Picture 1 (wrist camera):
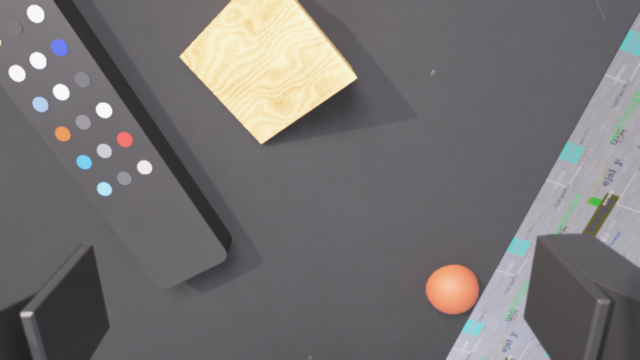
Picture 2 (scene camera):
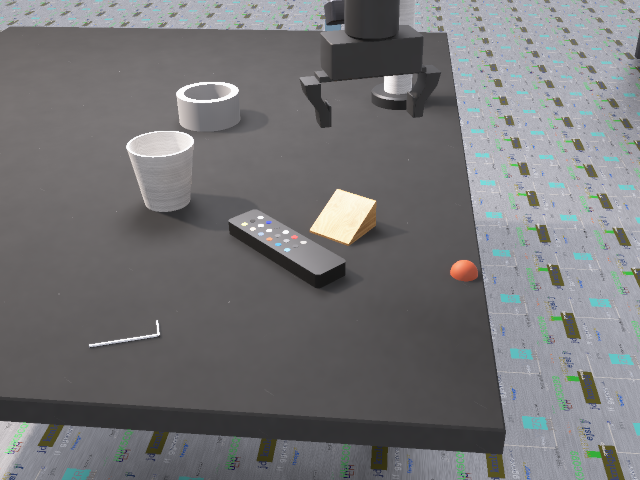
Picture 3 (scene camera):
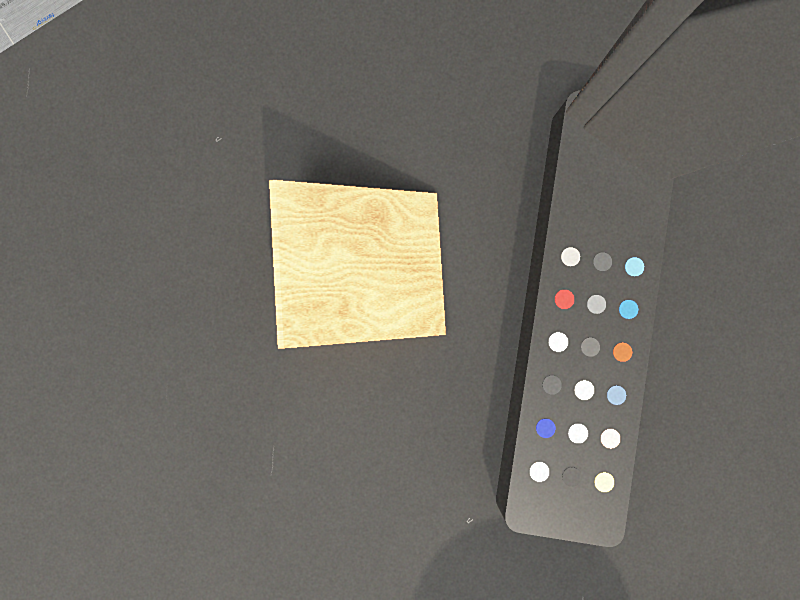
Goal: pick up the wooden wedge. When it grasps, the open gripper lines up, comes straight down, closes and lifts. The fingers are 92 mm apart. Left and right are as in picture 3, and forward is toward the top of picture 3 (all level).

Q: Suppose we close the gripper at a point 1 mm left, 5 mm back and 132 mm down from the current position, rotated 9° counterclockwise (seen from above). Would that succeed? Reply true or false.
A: false
